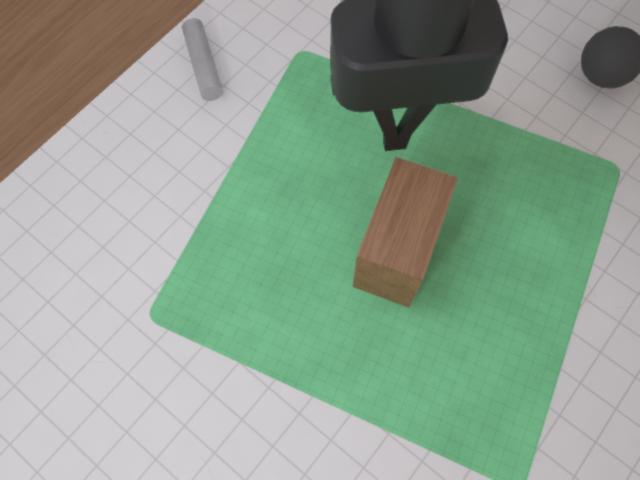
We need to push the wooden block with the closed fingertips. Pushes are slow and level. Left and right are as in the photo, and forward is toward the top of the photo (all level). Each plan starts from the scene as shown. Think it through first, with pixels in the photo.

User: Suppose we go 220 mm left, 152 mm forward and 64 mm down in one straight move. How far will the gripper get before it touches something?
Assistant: Path of the gripper's tip: (394, 145) to (168, 49)
Height above the table: 70 mm to 7 mm
After 207 mm, a finger hits the solid steel rod at (206, 74).
Answer: About 207 mm

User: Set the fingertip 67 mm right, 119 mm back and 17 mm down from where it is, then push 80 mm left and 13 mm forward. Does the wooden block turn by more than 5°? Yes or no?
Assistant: Center of mass: (402, 234)
Path: (484, 285) to (382, 270)
Looking along the push, its line passes 39 mm left of the center of mass.
Pushing on the left turns it clockwise.
Answer: Yes
